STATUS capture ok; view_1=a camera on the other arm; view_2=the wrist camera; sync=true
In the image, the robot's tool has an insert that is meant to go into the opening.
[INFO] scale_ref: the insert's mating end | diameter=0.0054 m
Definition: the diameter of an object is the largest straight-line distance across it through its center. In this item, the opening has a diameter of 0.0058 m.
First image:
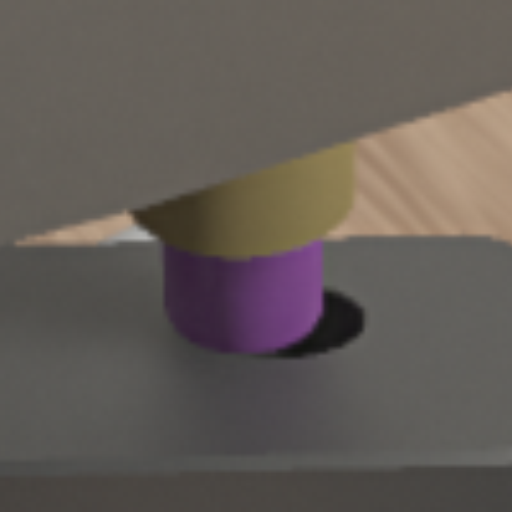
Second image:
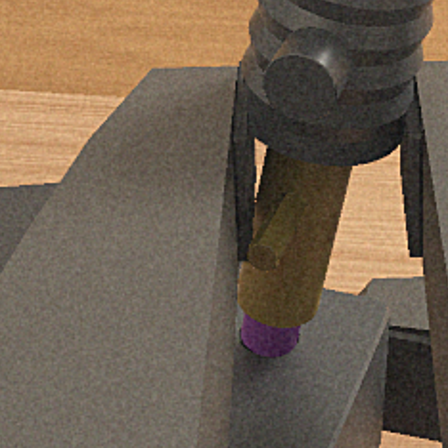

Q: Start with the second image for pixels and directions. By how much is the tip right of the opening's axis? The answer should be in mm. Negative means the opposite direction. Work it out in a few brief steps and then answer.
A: Tip at x=268, y=337, opening at x=268, y=334
Gap along the axis ≈ 0.6 mm
Pushed straight in, it lands at x=268, y=342
Its miss has a component of 0.0 px left
Scale that way ≈ 10.61 px/mm
Offset = 0.0 / 10.61 = 0.0 mm
So: 0.0
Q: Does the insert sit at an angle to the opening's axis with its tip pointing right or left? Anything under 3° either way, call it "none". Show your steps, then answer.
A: Tip at x=268, y=337
30 mm back along its center line: x=328, y=73
If it were straight, that would be at x=276, y=56
The difference has a component of 52.1 px right
At about 11.66 px/mm, that's 52.1 / 11.66 = 4.5 mm
Its tail end leans asin(4.5 / 30) = 9° that way, so its tip points left
So: Left
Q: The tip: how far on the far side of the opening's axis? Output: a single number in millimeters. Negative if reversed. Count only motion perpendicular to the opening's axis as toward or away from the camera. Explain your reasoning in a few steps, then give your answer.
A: The second image: tip at x=268, y=337, opening at x=268, y=334
The first image: tip at x=244, y=309, opening at x=278, y=319
Let g be the gap along the axis, d the offset away from the second image's camera, and s the offset to the right in the second image
s ≈ 0.0 mm
In the second image it looks -0.3 mm out along the axis: 0.79 g + 0.62 d = -0.3
In the first image it looks -1.2 mm across the axis (right is positive): 0.94 d + 0.33 s = -1.2
Solving: g = 0.6 mm, d = -1.3 mm
So: -1.3
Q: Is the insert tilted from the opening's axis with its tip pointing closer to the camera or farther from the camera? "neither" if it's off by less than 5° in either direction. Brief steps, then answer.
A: If it were straight, the insert would be seen about 52° from end-on
It's seen about 49° from end-on
Its tail end leans 52 - 49 = 3° closer to the camera, so its tip points farther from the camera
So: neither
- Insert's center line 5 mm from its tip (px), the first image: x=240, y=186
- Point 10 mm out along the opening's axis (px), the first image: x=276, y=46
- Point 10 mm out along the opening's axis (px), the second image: x=271, y=246
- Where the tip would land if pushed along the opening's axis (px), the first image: x=244, y=324
